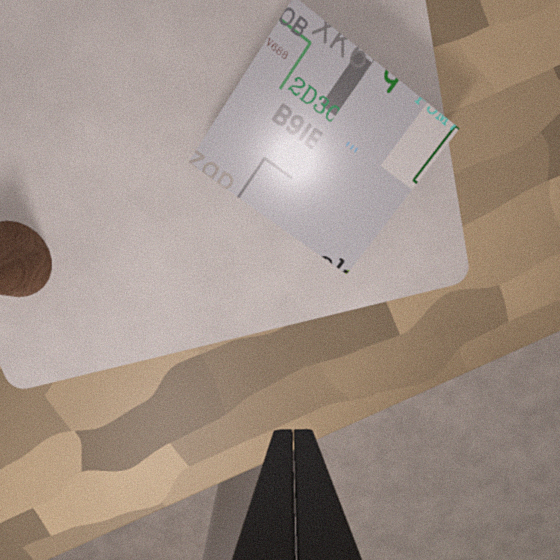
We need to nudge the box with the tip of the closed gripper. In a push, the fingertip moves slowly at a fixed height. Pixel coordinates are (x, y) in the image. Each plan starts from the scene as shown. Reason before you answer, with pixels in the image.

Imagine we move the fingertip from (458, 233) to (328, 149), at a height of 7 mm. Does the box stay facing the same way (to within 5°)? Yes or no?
Center of mass: (320, 146)
Looking along the push, its line passes 1 mm right of the center of mass.
That leaves almost no lever to turn it.
Answer: Yes

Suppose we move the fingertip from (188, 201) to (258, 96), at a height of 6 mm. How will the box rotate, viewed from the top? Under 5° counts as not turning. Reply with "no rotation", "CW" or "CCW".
Center of mass: (320, 146)
Looking along the push, its line passes 46 mm left of the center of mass.
Pushing on the left turns it clockwise.
Answer: CW

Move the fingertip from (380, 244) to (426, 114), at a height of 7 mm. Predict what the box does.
Center of mass: (320, 146)
Looking along the push, its line passes 54 mm right of the center of mass.
Pushing on the right turns it counterclockwise.
Answer: It slides, and turns counterclockwise by about 15° (seen from above).

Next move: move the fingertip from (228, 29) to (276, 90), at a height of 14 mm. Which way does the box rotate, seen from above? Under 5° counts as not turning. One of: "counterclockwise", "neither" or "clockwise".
Center of mass: (320, 146)
The line of the push goes through the center of mass.
That leaves almost no lever to turn it.
Answer: neither

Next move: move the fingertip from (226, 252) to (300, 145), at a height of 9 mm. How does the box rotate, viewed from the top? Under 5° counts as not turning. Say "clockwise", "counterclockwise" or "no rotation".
Center of mass: (320, 146)
Looking along the push, its line passes 10 mm left of the center of mass.
Pushing on the left turns it clockwise.
Answer: clockwise

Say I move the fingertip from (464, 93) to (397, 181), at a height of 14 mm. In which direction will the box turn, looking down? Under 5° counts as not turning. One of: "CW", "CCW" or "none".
Center of mass: (320, 146)
Looking along the push, its line passes 49 mm left of the center of mass.
Pushing on the left turns it clockwise.
Answer: CW
